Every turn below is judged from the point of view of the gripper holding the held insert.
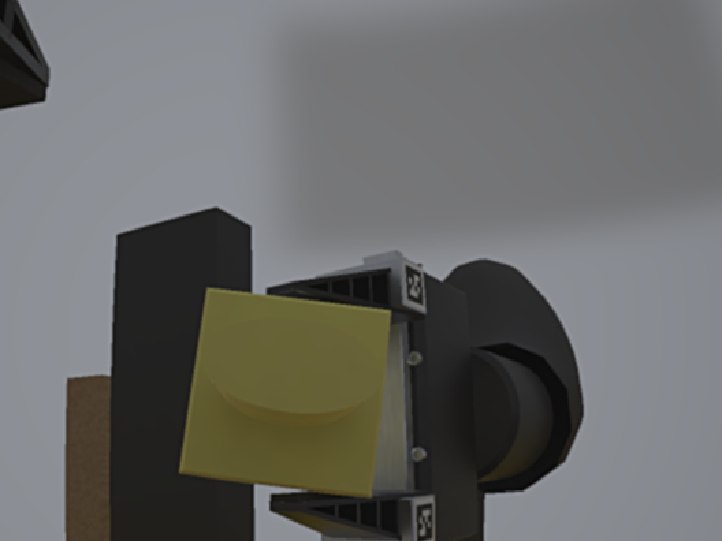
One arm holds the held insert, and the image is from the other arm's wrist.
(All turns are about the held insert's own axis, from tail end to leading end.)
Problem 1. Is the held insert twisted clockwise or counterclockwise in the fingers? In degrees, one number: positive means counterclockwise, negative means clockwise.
8
